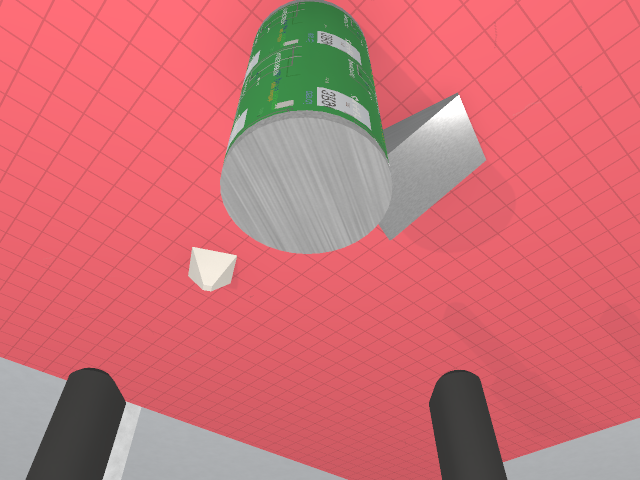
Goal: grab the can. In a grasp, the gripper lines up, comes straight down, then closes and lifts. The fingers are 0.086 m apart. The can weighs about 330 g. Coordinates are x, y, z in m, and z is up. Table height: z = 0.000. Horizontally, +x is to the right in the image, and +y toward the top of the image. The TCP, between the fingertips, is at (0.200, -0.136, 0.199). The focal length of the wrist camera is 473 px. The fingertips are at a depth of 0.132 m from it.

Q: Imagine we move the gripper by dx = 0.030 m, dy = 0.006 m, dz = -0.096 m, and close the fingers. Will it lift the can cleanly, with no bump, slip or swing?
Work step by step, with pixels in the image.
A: Open fingertips: (258, 164) and (465, 167)
Their height above the table: 0.103 m
Way in: a finger hits the can at (229, 174).
Answer: No.

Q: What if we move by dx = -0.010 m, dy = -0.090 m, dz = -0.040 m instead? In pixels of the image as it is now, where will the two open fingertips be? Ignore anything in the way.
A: (181, 403) and (364, 404)

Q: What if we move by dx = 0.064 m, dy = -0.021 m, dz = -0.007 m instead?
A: (349, 400) and (617, 401)
